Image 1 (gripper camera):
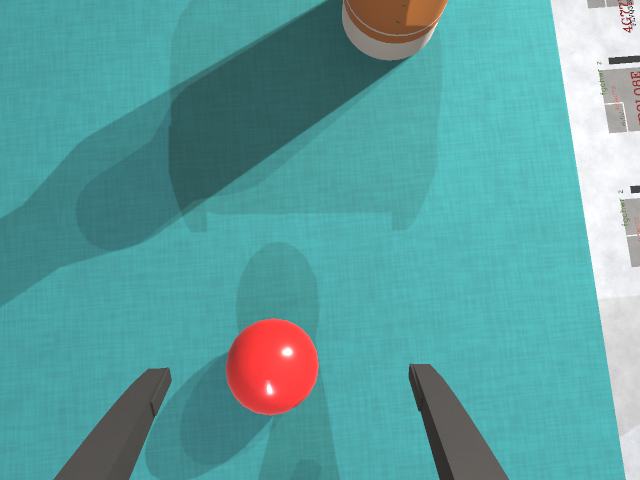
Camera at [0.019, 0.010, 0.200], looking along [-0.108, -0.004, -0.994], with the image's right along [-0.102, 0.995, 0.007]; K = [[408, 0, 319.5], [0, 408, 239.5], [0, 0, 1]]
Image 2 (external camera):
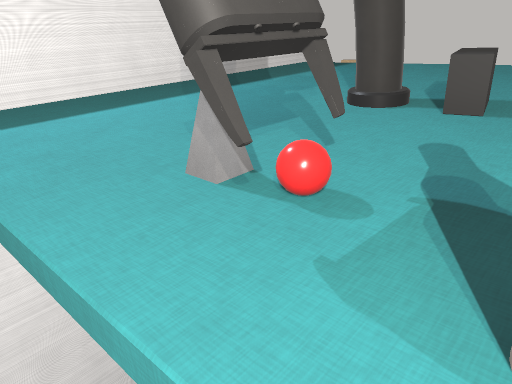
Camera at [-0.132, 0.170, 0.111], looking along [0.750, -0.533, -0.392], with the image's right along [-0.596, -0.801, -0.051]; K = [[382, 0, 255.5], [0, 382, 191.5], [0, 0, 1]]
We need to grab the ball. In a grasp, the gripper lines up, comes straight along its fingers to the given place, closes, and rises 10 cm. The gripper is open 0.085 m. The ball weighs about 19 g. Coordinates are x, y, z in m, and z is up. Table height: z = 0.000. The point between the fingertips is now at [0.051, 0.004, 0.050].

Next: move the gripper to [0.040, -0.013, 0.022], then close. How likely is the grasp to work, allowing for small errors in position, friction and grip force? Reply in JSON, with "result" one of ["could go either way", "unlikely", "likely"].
{"result": "could go either way"}
